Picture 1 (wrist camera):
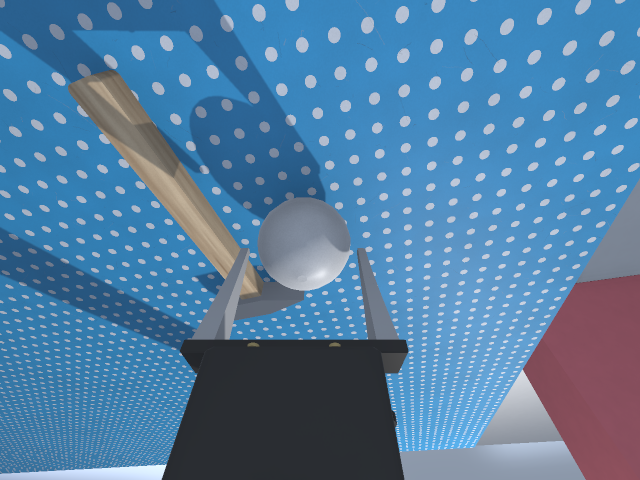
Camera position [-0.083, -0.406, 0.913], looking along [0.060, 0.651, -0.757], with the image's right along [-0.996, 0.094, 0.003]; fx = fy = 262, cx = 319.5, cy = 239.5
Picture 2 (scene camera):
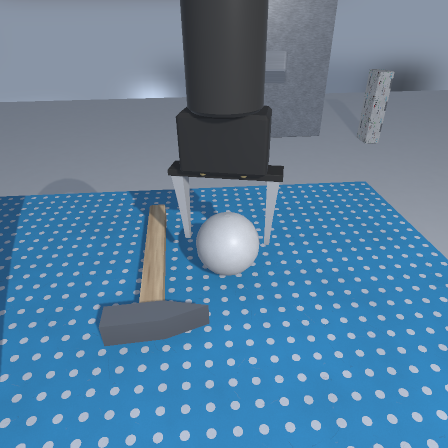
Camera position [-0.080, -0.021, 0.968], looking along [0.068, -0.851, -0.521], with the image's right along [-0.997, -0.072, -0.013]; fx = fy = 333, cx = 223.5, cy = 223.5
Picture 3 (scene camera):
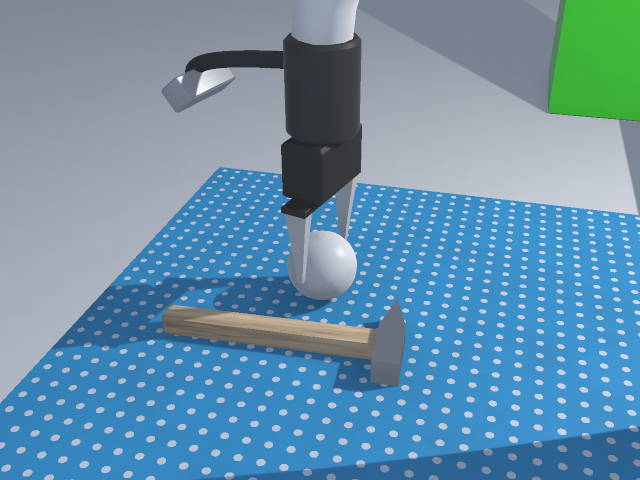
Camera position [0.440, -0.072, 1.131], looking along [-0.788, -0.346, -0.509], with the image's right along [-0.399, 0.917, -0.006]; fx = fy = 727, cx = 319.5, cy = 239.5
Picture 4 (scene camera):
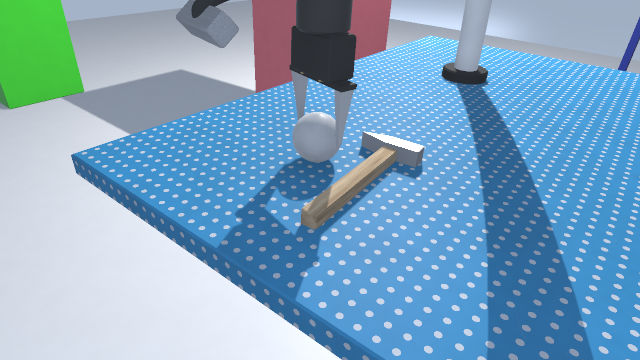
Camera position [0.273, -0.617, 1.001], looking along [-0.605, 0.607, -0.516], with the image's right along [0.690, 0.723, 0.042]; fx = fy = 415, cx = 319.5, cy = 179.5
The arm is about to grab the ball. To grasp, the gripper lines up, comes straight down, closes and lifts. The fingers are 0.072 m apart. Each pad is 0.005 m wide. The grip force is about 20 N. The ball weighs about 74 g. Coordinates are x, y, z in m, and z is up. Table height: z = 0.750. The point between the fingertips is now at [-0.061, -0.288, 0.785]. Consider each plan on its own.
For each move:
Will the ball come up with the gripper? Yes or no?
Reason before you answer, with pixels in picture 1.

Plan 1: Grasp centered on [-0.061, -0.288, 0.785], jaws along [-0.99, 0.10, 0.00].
Open fingertips: [249, 249] and [357, 250]
Their height above the table: 0.035 m
Way in: clear.
The fingers overlap it by 0.026 m from their tips.
Width at the pads: 0.060 m
Once gripped, the pads press on it about 10° from head-on.
Weight: about 74 g
Center of mass: [304, 243], 0.002 m horizontally from the middle of where it's gripped
The pads can hold that.
Answer: Yes

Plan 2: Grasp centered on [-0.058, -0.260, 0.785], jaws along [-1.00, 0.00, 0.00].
Open fingertips: [257, 280] and [354, 273]
Their height above the table: 0.035 m
Way in: clear.
The fingers overlap it by 0.011 m from their tips.
They meet a corner or a slope.
That's too steep for friction to hold.
Answer: No

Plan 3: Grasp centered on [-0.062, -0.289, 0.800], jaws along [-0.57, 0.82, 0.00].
Open fingertips: [259, 230] and [338, 292]
Their height above the table: 0.050 m
Way in: clear.
The fingers overlap it by 0.012 m from their tips.
They meet a corner or a slope.
That's too steep for friction to hold.
Answer: No

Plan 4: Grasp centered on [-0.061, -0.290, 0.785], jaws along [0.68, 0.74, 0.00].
Open fingertips: [275, 276] and [338, 212]
Their height above the table: 0.035 m
Way in: clear.
The fingers overlap it by 0.027 m from their tips.
Width at the pads: 0.060 m
Once gripped, the pads press on it about 10° from head-on.
Weight: about 74 g
Center of mass: [304, 243], 0.000 m horizontally from the middle of where it's gripped
The pads can hold that.
Answer: Yes

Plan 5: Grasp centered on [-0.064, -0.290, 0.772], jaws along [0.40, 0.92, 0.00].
Open fingertips: [296, 267] and [325, 191]
Their height above the table: 0.022 m
Way in: clear.
The fingers overlap it by 0.040 m from their tips.
Width at the pads: 0.061 m
Once gripped, the pads press on it head-on.
Weight: about 74 g
Center of mass: [304, 243], 0.002 m horizontally from the middle of where it's gripped
The pads can hold that.
Answer: Yes
